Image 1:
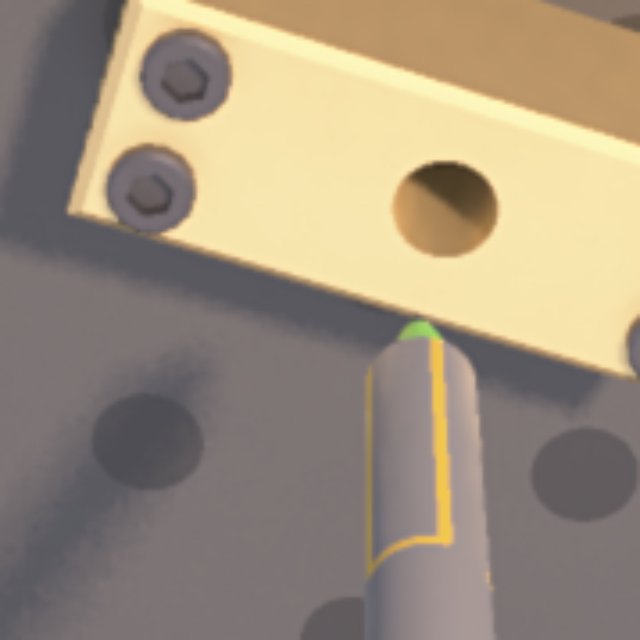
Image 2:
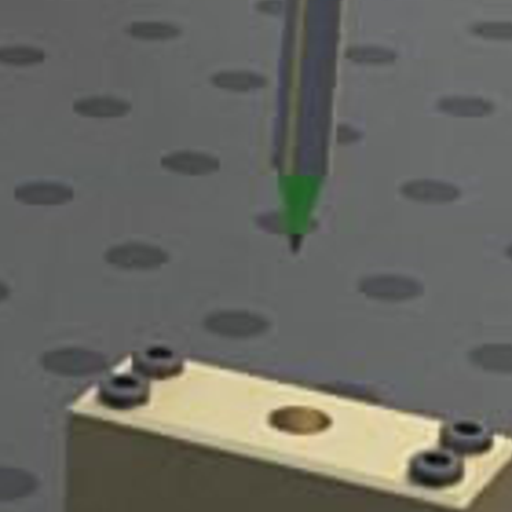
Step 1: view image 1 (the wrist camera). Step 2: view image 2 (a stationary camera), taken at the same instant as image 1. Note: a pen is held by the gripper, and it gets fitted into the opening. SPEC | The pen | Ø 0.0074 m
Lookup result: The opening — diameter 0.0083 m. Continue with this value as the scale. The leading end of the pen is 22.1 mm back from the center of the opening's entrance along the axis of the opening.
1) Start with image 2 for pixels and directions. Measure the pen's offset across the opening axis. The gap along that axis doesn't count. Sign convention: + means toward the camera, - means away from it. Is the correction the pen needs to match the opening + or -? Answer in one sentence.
The correction is +.
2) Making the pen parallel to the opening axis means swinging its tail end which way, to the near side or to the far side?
near side
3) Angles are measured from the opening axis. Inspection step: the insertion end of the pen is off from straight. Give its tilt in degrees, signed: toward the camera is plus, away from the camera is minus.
2°
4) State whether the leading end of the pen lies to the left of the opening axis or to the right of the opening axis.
left
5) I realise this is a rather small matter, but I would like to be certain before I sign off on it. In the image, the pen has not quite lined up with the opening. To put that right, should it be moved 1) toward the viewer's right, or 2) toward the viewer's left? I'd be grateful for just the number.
1
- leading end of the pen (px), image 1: (418, 319)
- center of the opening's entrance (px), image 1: (445, 209)
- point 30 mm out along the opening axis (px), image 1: (447, 390)
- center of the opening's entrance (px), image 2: (299, 420)
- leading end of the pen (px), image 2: (294, 252)
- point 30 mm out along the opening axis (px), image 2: (312, 198)
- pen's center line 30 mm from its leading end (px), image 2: (313, 17)
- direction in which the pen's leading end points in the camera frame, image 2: [-0.05, 0.91, 0.41]
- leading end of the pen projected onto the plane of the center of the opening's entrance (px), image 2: (284, 413)
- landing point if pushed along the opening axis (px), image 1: (419, 191)
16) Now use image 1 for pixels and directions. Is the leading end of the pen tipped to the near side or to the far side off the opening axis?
far side
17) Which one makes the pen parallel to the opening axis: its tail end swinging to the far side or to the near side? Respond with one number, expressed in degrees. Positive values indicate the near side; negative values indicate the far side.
-3
